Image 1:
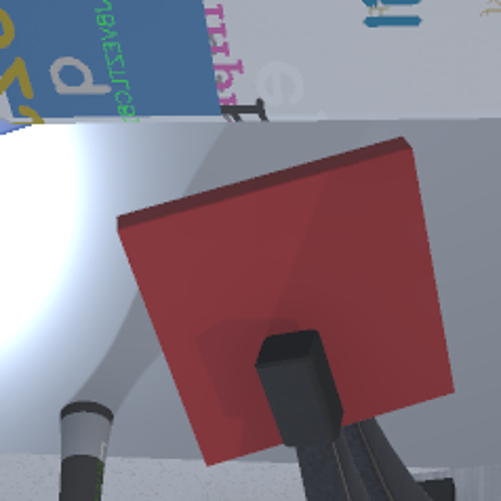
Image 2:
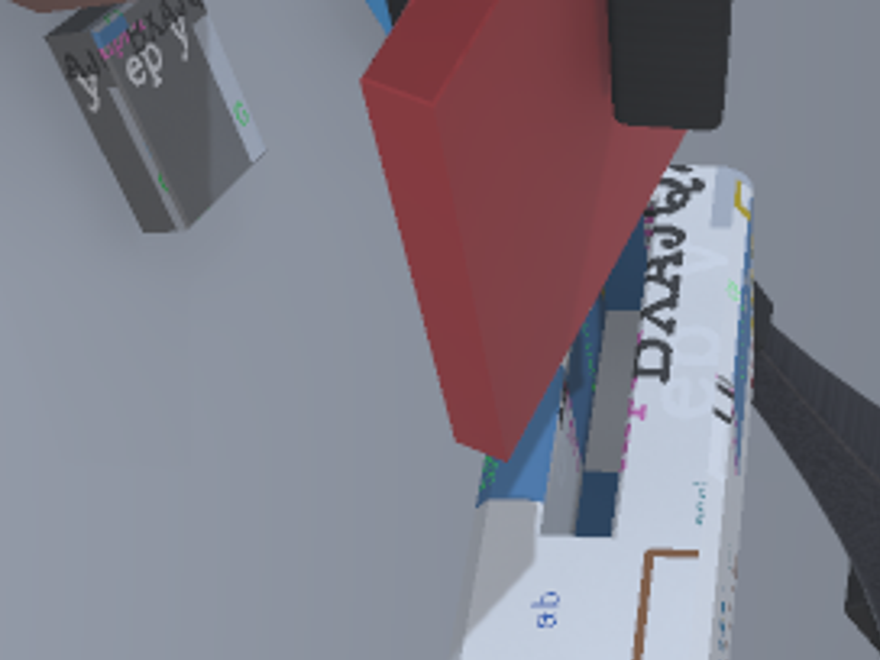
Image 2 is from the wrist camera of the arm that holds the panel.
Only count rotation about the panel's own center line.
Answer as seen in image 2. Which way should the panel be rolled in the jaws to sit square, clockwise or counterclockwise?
counterclockwise

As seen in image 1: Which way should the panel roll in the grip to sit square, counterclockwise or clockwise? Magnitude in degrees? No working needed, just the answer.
19 degrees clockwise

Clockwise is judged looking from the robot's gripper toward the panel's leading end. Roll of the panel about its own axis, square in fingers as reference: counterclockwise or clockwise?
clockwise

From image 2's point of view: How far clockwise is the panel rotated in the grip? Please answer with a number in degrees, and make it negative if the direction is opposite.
+19
